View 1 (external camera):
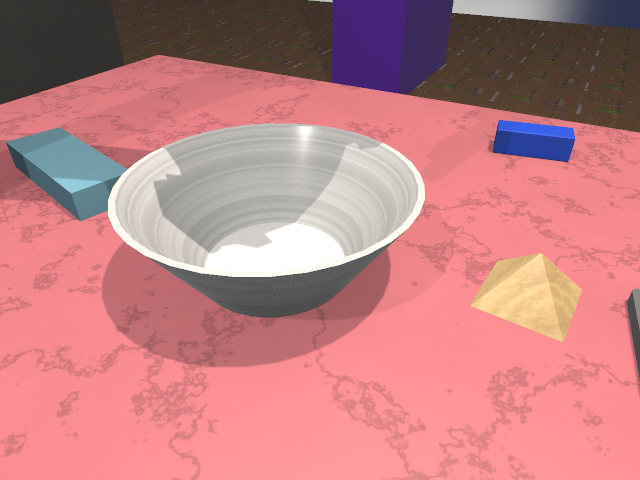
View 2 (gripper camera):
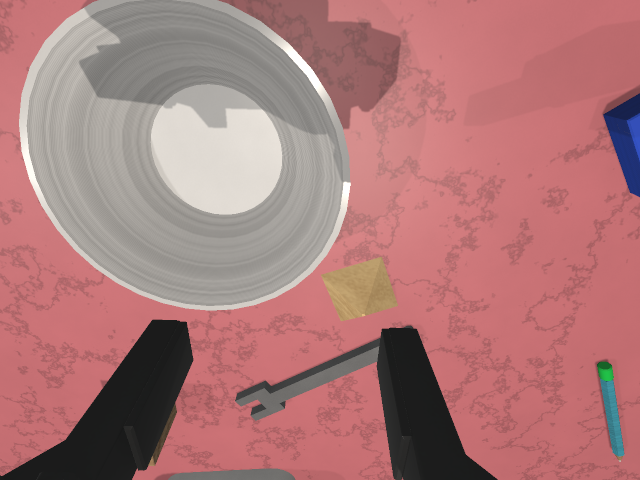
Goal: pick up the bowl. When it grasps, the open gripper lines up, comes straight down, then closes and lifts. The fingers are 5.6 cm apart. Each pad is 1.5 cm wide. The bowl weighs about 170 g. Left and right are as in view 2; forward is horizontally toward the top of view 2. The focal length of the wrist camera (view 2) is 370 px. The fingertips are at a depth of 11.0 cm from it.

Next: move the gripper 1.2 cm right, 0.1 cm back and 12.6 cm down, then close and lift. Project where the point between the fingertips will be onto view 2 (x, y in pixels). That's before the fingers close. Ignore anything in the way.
(325, 194)

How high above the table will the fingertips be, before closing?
2.7 cm

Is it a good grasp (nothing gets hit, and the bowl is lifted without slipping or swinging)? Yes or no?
No

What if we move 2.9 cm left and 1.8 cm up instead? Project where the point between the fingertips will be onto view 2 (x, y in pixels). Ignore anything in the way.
(162, 392)

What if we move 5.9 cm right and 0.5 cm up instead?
(490, 359)

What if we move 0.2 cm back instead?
(284, 348)

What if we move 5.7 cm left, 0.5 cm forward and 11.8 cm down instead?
(206, 189)

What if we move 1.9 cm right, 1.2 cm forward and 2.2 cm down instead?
(347, 270)

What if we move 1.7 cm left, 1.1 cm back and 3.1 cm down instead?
(249, 307)

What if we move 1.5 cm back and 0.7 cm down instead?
(288, 363)

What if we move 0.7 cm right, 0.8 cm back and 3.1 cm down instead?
(313, 302)
